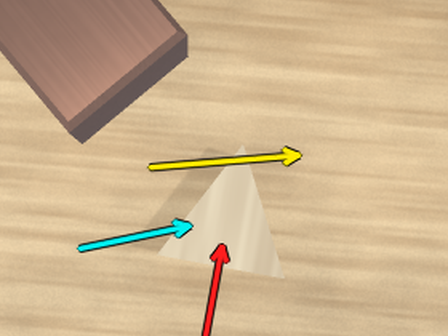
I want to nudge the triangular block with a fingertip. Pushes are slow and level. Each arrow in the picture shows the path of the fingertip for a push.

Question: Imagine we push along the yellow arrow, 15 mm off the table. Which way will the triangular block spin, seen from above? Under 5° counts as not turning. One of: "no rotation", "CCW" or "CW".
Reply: CW

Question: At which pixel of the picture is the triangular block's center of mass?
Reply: [225, 226]

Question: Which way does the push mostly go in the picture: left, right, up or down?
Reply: right

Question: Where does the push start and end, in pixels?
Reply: From [150, 167] to [298, 155]
